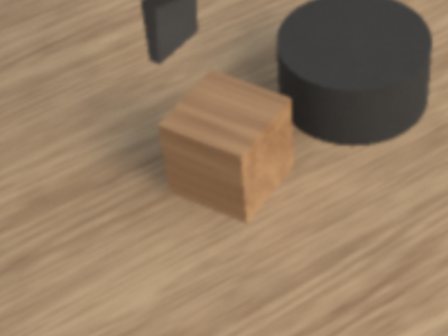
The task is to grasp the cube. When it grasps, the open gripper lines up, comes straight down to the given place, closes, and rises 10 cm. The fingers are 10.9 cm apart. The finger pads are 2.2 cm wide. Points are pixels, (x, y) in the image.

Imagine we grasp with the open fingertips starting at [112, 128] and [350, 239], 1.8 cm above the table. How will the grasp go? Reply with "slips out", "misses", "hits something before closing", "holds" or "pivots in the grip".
holds
